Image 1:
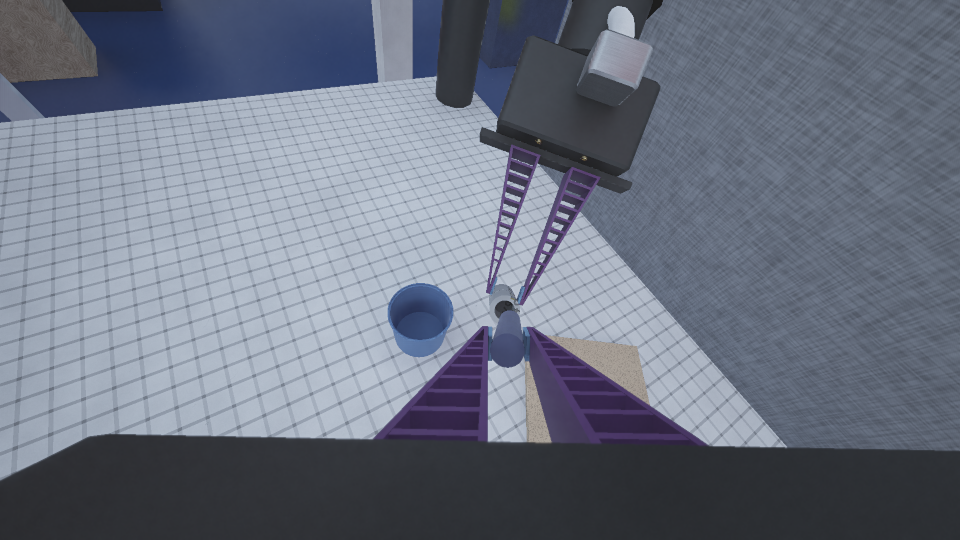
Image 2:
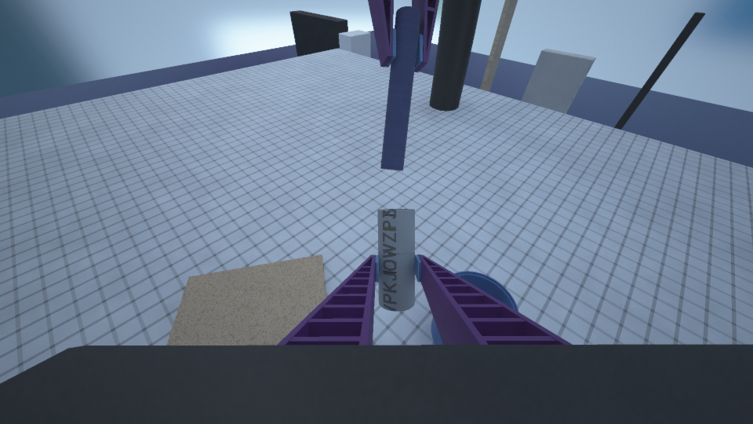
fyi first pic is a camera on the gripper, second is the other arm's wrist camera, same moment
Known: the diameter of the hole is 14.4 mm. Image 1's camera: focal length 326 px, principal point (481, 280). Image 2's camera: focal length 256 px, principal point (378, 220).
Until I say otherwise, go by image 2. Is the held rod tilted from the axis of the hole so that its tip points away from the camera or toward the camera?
away
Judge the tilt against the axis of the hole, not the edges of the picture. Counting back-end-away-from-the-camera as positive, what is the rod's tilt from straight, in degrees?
-4.2 degrees
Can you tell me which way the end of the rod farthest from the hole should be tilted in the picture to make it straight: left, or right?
Left
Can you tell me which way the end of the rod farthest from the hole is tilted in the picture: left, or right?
Right
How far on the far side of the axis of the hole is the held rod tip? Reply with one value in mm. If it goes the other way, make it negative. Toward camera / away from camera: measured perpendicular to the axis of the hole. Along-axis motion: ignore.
+1
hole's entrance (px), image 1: (504, 310)
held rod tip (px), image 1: (509, 320)
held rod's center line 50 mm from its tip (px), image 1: (508, 335)
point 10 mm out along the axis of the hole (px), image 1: (505, 313)
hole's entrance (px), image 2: (396, 209)
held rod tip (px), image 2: (391, 169)
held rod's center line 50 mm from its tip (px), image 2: (401, 77)
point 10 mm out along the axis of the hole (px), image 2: (396, 192)
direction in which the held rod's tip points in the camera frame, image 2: [-0.10, 0.98, 0.16]
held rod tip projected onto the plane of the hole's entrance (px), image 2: (392, 209)
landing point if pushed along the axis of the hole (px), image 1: (507, 312)
